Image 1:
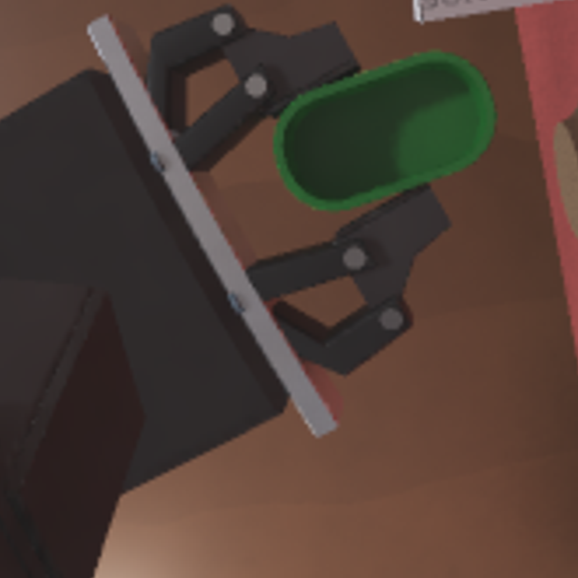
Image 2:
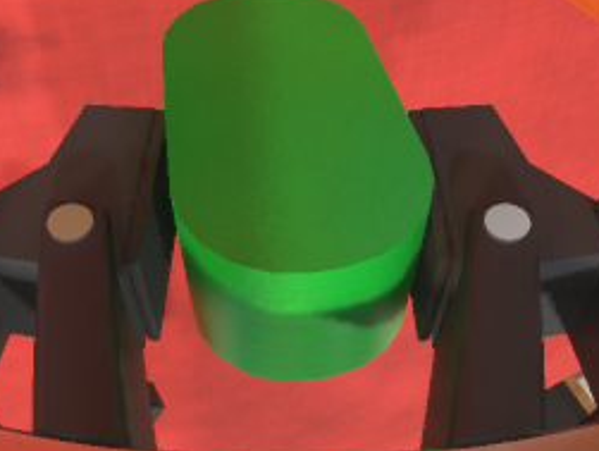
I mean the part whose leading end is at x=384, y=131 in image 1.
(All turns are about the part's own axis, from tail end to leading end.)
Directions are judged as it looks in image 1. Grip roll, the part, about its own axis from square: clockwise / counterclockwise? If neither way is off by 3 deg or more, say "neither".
Clockwise

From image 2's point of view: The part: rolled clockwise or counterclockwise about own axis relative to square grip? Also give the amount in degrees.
Counterclockwise, 11 deg

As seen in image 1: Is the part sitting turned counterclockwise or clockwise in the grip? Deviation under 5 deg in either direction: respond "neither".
Clockwise
